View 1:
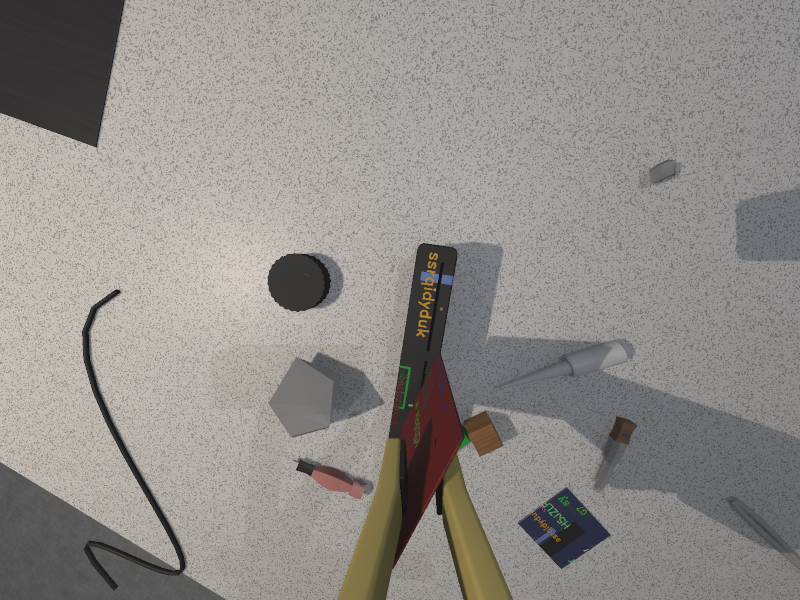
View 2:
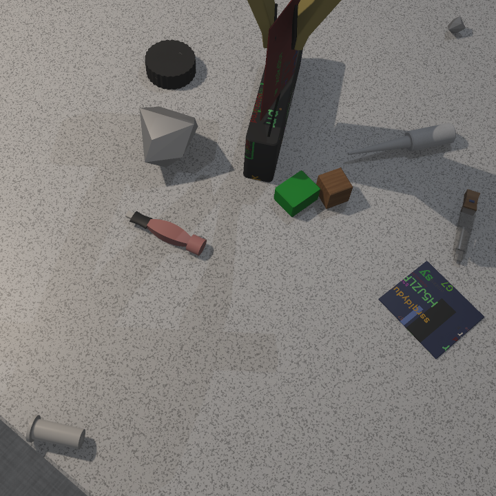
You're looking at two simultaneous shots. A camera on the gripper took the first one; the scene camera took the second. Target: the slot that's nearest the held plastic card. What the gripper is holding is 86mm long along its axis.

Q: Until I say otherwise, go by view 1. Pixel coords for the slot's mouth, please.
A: [419, 402]
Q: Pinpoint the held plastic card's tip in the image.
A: [420, 390]
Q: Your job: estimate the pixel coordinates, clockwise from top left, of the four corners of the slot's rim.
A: [424, 361], [427, 361], [414, 441], [411, 441]
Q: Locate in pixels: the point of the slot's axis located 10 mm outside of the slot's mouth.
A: [419, 410]
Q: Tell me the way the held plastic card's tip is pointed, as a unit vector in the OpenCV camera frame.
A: [0.05, -0.13, 0.99]
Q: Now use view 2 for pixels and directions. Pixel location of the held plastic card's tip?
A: [277, 96]
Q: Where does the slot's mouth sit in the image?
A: [275, 108]
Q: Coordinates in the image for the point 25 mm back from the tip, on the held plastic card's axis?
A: [280, 72]
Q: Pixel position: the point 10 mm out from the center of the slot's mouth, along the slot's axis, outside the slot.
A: [276, 99]
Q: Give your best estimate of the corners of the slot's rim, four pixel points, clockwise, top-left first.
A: [281, 81], [283, 82], [269, 136], [267, 136]
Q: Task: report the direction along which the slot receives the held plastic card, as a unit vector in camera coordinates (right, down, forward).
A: [-0.05, 0.48, 0.88]
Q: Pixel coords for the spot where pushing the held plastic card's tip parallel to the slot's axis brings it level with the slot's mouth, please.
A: [277, 99]
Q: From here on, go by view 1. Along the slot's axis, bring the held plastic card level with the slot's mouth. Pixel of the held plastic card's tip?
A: [420, 388]
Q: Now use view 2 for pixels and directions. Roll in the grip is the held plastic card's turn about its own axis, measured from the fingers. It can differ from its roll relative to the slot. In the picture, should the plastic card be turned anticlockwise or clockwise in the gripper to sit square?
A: anticlockwise
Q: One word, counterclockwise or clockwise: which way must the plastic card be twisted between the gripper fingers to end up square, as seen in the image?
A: counterclockwise
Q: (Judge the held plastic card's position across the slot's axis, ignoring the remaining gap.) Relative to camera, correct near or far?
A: Near
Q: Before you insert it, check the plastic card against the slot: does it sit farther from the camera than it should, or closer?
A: Farther
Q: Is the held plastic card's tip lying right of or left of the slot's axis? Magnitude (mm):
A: 0.2 mm right
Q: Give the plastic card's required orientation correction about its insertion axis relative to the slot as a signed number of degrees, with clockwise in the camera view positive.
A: -17°
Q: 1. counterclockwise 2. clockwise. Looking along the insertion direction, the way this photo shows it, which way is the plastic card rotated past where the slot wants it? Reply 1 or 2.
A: 2
